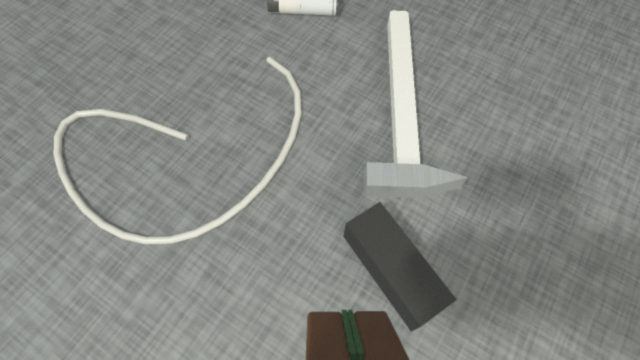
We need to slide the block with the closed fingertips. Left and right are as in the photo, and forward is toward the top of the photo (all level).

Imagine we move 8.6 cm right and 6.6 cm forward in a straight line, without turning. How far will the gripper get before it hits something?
All the way
